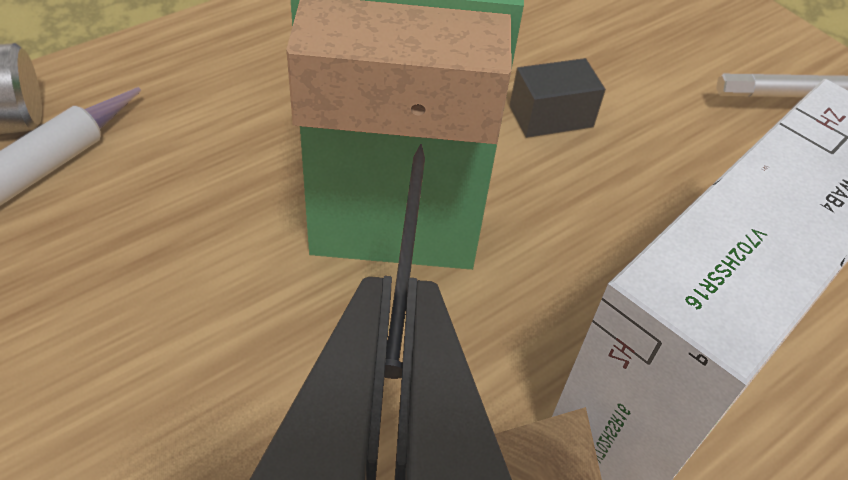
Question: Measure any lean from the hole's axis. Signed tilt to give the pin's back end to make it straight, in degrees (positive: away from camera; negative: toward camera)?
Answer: -5°
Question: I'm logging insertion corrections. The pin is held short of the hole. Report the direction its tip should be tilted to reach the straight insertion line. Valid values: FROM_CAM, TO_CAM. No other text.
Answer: FROM_CAM
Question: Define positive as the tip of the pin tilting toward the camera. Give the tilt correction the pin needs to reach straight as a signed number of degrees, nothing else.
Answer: -5
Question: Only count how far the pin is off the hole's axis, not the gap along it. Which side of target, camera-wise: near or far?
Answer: Far.
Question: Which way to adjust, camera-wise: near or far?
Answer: Near.
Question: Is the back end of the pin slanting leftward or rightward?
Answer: It slants leftward.
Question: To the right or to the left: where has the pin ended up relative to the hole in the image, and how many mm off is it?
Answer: To the right, 1.1 mm
